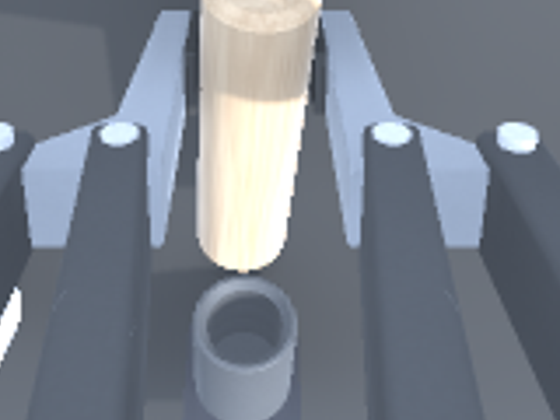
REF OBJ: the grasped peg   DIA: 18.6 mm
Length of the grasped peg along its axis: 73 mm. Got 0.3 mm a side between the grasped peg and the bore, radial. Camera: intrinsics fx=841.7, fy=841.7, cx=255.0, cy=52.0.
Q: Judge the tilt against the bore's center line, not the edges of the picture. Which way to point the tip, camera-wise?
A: Toward the camera.
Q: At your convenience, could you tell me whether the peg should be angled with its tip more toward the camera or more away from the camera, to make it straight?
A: Toward
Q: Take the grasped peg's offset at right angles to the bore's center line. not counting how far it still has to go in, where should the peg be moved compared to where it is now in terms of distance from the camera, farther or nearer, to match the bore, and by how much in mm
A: farther, 1.8 mm
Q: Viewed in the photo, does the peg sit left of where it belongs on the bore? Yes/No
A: Yes
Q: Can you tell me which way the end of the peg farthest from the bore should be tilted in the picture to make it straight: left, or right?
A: Left
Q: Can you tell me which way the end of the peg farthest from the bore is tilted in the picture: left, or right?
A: Right
